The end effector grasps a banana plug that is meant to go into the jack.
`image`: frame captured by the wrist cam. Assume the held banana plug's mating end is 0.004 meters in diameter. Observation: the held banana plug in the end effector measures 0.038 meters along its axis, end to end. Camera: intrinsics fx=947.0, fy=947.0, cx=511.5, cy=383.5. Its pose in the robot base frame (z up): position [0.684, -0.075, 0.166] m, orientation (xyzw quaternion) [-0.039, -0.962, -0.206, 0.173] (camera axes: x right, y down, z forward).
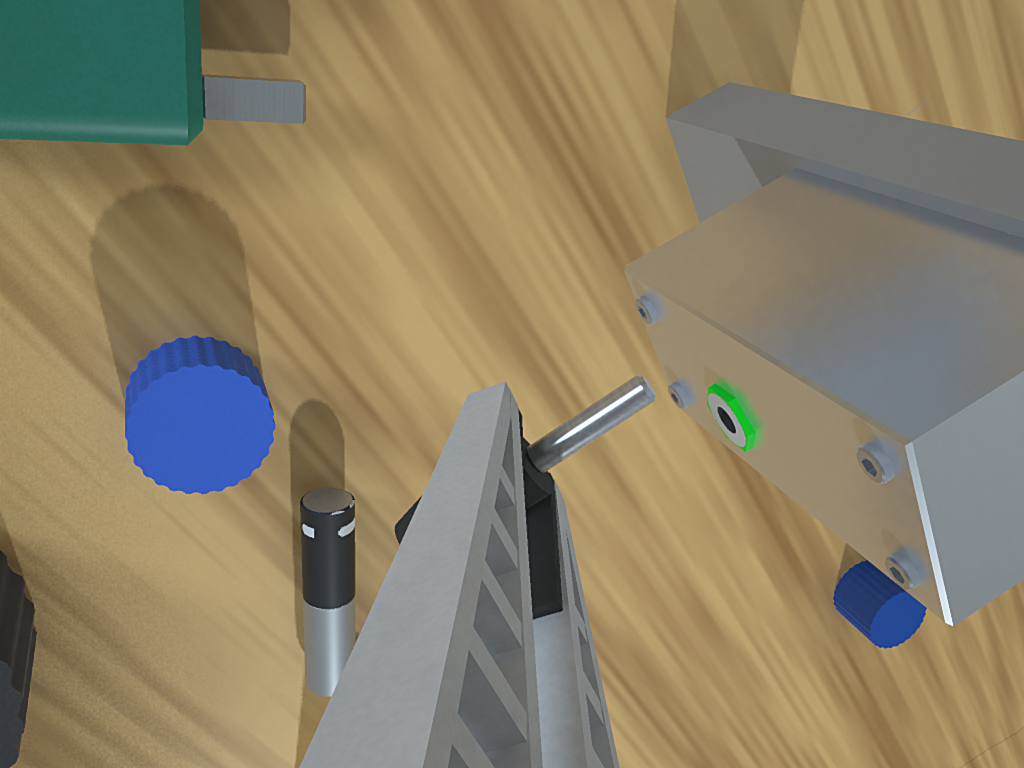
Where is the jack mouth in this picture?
[726, 420]

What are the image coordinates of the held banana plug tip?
[649, 385]

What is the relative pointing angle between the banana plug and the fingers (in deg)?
84 deg

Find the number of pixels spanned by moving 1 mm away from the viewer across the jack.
2.1

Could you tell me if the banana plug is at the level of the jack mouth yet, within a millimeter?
No

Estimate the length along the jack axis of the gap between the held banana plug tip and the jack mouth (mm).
11.2 mm

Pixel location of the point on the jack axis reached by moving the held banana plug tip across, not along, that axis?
[660, 460]

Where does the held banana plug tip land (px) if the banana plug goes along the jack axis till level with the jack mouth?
[723, 341]

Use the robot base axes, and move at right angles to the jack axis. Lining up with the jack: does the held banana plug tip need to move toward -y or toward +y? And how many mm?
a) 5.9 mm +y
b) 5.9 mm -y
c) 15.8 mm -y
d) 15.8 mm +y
d

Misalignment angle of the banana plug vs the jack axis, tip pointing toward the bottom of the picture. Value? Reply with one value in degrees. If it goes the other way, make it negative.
-1

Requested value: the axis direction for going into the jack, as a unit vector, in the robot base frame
[-0.92, -0.40, 0.00]

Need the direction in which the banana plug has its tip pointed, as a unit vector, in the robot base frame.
[-0.76, -0.59, 0.27]

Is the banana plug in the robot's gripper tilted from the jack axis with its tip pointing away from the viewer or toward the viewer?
Toward

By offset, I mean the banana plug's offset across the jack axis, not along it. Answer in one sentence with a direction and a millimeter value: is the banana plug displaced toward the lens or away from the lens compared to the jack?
It is displaced 16.5 mm toward the lens.

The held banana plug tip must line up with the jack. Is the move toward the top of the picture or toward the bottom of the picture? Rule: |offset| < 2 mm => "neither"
Down

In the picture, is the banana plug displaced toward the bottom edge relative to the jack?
No

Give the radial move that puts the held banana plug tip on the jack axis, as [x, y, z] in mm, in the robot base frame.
[-6.9, 15.8, -7.7]
